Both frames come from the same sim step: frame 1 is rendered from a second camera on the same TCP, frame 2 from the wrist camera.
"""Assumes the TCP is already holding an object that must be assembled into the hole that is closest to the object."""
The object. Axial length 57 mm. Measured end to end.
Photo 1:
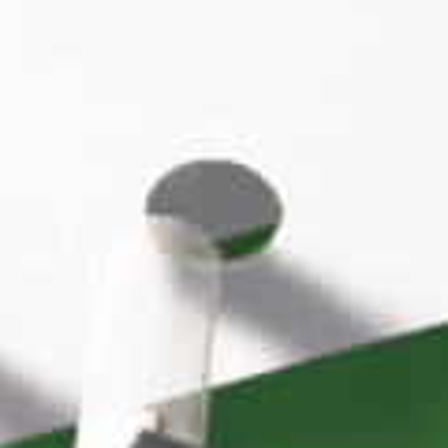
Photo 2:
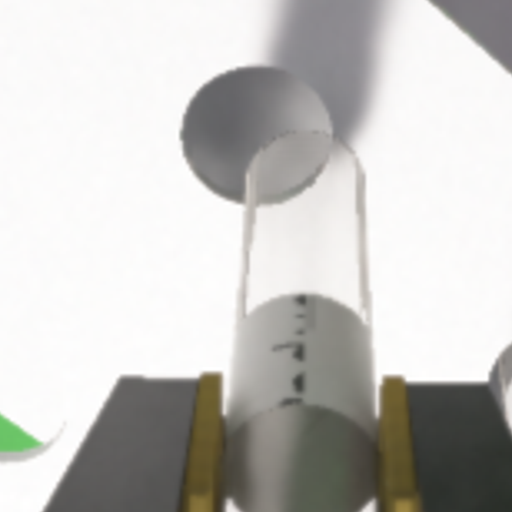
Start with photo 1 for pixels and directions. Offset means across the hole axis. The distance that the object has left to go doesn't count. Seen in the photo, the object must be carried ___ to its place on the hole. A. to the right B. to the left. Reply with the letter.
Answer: A

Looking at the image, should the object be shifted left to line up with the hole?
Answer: No

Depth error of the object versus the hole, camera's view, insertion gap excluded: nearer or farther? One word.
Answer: farther

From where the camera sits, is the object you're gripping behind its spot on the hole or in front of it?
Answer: Behind
